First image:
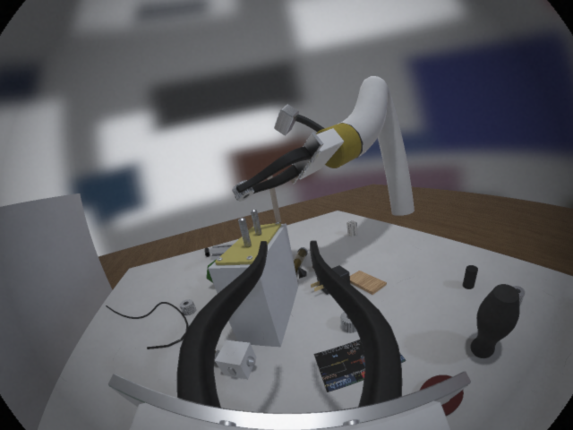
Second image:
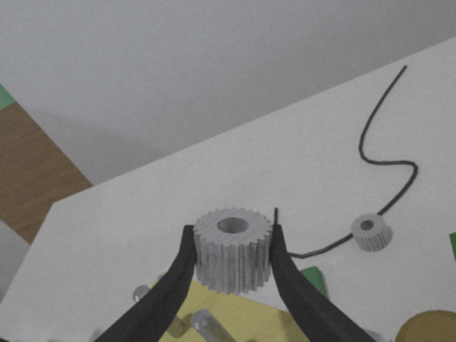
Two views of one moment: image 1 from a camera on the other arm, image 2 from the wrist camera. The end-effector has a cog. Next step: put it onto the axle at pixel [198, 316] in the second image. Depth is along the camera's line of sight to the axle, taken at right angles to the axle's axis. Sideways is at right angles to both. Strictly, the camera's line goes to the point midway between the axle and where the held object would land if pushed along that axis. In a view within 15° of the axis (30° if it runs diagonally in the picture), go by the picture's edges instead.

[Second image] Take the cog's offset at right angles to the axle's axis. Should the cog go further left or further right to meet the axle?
left
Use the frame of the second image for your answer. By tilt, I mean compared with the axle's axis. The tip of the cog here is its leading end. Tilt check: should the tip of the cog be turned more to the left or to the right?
right
